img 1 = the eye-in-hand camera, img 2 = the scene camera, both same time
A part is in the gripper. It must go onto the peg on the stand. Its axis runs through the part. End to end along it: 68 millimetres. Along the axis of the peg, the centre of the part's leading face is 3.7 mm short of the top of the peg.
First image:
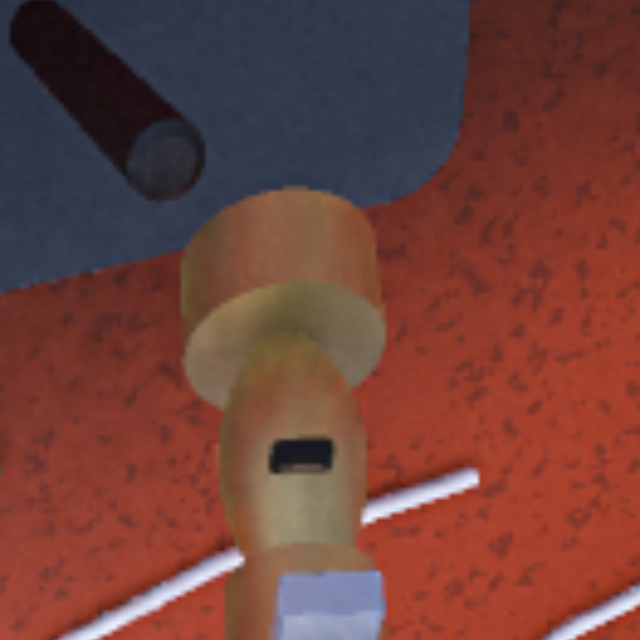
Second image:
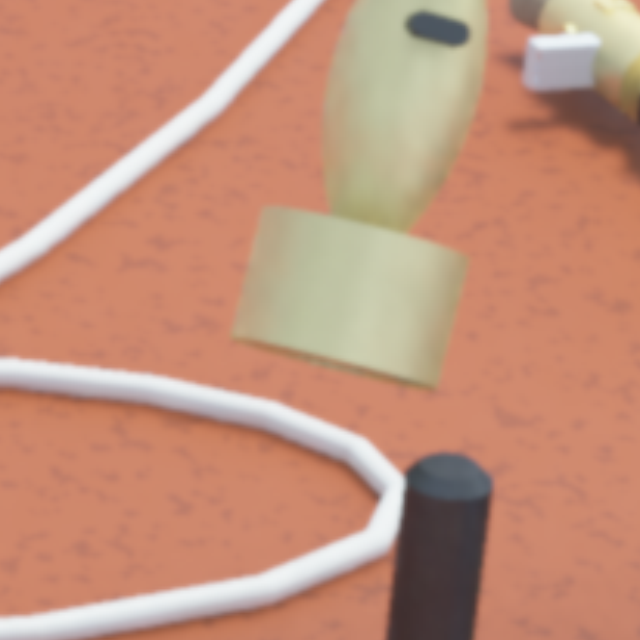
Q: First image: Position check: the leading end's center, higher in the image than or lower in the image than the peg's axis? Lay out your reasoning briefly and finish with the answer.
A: Leading end at [275, 260], peg at [170, 164]
Gap along the axis ≈ 3.7 mm
Pushed straight on, it lands at [261, 246]
Its miss has a component of 85.9 px toward the bottom of the picture
Scale that way ≈ 12.22 px/mm
Offset = 85.9 / 12.22 = 7.0 mm
=> Lower

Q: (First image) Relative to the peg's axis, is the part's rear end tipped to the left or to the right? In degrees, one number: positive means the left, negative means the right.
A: 9

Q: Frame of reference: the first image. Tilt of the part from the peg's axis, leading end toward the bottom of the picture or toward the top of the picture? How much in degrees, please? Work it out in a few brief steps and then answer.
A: Leading end at [275, 260]
30 mm back along its center line: [298, 552]
If it were straight, that would be at [418, 404]
The difference has a component of 172.3 px toward the bottom of the picture
At about 12.94 px/mm, that's 172.3 / 12.94 = 13.3 mm
Its rear end leans asin(13.3 / 30) = 26° that way, so its leading end points toward the top of the picture
=> Up, 26°

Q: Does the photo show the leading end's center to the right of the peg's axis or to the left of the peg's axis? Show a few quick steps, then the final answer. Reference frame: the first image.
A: Leading end at [275, 260], peg at [170, 164]
Gap along the axis ≈ 3.7 mm
Pushed straight on, it lands at [261, 246]
Its miss has a component of 105.1 px to the right
Scale that way ≈ 11.41 px/mm
Offset = 105.1 / 11.41 = 9.2 mm
=> Right
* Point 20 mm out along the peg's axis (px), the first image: [244, 241]
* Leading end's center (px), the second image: [332, 366]
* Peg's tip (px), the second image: [450, 465]
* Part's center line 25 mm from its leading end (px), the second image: [415, 38]
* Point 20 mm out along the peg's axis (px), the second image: [481, 211]
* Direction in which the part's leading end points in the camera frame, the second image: [-0.25, 0.97, 0.01]
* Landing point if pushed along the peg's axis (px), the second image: [327, 411]

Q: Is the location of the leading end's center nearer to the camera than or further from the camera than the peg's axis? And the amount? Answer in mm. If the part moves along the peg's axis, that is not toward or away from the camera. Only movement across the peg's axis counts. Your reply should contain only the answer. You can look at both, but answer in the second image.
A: Further, 6.7 mm

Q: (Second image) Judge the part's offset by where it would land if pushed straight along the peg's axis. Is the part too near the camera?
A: No
